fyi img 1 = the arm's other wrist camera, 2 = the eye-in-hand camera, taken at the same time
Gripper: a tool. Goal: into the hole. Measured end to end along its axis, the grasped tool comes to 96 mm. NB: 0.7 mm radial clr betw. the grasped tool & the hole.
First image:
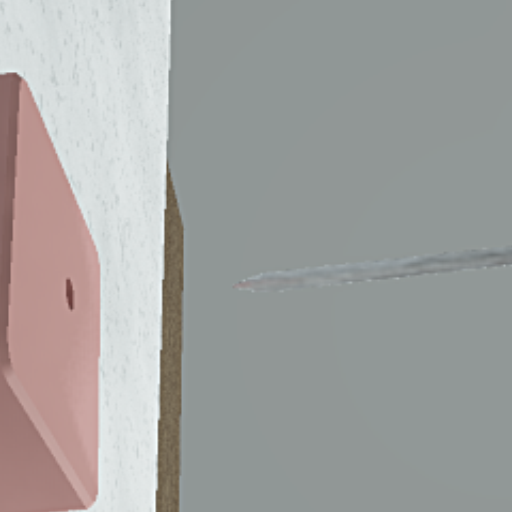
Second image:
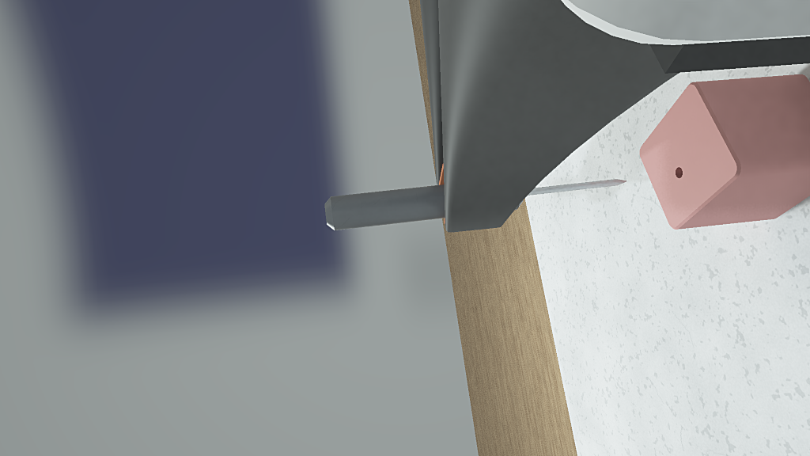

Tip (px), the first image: (233, 286)
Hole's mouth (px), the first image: (69, 294)
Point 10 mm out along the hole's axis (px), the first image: (164, 285)
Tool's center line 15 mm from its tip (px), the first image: (369, 271)
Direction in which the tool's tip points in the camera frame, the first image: [-0.99, 0.11, -0.12]
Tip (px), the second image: (626, 181)
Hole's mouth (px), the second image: (678, 172)
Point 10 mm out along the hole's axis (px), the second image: (649, 175)
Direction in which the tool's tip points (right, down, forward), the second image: [0.99, -0.11, 0.12]
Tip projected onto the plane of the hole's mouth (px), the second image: (676, 176)
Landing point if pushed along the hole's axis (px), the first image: (74, 301)
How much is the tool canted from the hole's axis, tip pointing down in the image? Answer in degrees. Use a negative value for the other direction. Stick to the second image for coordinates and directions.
-1
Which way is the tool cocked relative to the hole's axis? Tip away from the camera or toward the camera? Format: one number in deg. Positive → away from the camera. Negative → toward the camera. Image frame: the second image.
0
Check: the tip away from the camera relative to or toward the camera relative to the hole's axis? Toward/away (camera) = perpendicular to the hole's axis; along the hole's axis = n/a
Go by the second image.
Away
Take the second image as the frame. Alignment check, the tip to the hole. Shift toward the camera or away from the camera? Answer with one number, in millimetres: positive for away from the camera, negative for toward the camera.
-1.5
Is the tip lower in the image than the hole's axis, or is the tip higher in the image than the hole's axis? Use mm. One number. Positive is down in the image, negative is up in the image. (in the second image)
1.1
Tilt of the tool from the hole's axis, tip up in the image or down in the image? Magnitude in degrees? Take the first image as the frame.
1 degree down
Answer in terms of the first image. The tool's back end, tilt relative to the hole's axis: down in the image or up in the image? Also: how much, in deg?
1 degree up
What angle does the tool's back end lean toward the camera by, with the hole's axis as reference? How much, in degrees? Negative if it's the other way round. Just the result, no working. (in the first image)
-1
